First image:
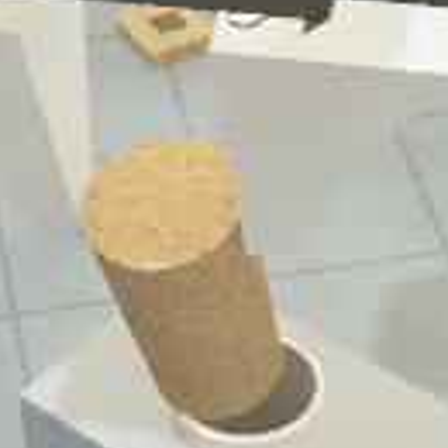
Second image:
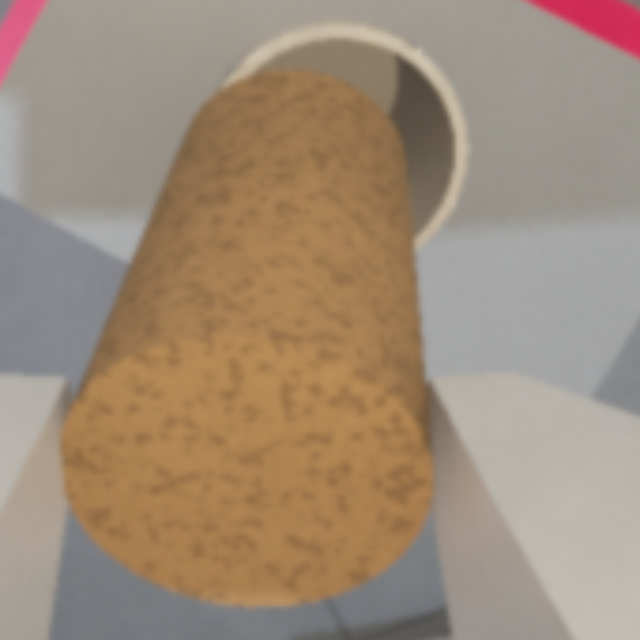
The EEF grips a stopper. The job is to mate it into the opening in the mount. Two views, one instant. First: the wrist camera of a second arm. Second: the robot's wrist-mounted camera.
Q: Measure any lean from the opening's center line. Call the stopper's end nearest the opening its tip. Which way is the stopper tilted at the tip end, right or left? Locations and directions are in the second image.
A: Right

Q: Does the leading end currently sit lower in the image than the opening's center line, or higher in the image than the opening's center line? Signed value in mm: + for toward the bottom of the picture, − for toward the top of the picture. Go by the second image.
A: 0.4

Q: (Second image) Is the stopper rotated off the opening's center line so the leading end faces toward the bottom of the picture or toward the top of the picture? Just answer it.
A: Up

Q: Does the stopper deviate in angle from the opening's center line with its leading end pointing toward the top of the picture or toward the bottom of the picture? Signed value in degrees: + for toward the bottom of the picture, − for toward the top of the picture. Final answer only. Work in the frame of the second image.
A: -14
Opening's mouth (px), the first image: (246, 384)
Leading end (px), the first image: (218, 364)
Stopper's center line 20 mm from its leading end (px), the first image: (195, 297)
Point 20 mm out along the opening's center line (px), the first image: (245, 296)
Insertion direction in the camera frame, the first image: [-0.03, 0.73, 0.68]
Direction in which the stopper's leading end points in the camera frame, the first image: [0.12, 0.55, 0.83]
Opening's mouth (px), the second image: (336, 155)
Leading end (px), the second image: (292, 171)
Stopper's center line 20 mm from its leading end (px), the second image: (275, 283)
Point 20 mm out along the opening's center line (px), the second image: (356, 208)
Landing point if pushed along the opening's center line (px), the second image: (290, 160)
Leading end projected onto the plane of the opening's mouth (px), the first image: (219, 382)
